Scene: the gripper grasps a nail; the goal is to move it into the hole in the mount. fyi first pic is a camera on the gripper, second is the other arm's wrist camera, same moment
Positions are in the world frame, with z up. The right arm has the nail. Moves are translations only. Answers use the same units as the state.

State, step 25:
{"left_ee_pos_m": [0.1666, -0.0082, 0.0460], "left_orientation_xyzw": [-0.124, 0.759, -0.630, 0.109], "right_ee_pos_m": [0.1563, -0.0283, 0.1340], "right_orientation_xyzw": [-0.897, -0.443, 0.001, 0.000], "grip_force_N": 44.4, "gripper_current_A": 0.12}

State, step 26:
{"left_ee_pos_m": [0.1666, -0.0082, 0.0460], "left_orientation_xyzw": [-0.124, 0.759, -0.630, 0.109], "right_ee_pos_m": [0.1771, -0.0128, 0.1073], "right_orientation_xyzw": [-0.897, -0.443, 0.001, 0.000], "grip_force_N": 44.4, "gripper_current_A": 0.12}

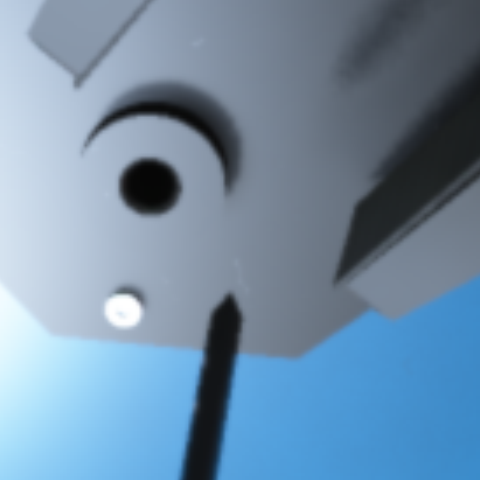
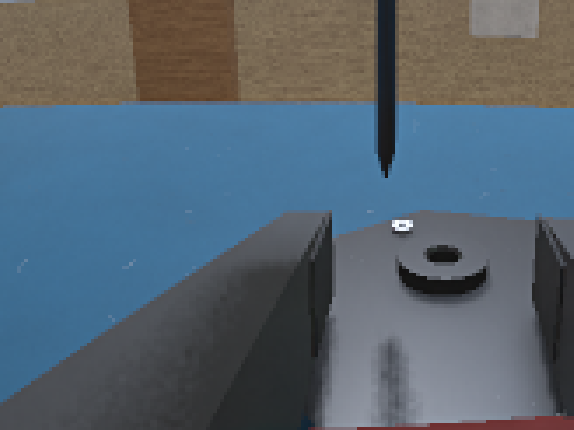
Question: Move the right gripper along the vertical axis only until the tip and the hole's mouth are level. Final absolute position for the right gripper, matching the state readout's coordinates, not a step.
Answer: [0.1771, -0.0128, 0.0900]

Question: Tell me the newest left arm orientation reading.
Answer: [-0.124, 0.759, -0.630, 0.109]

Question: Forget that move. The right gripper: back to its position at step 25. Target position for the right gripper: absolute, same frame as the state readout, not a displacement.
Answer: [0.1563, -0.0283, 0.1340]
